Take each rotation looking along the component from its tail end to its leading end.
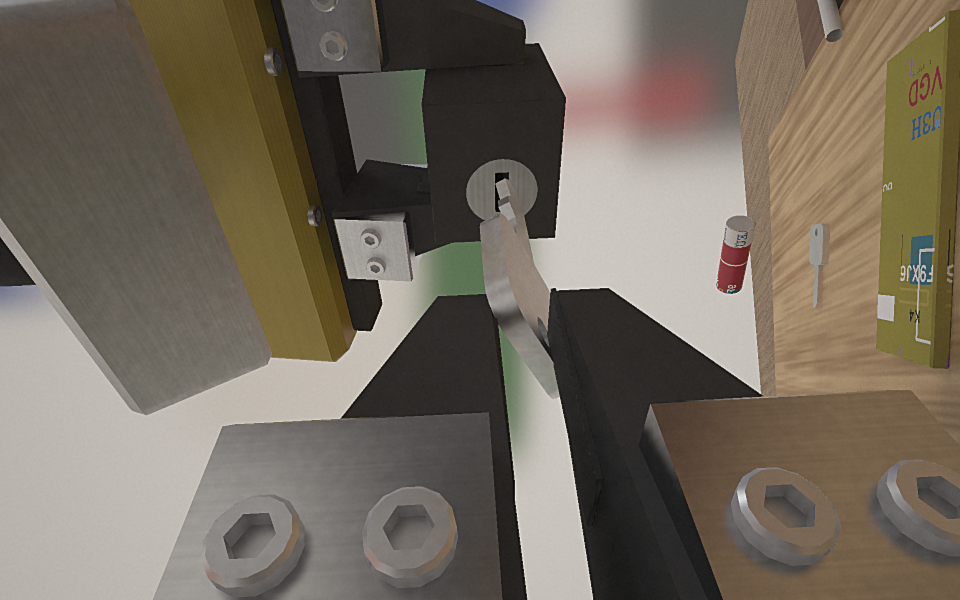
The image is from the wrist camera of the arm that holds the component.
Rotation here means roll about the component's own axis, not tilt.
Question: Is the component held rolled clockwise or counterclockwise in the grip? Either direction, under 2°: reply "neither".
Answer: Counterclockwise
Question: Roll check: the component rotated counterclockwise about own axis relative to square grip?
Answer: Yes
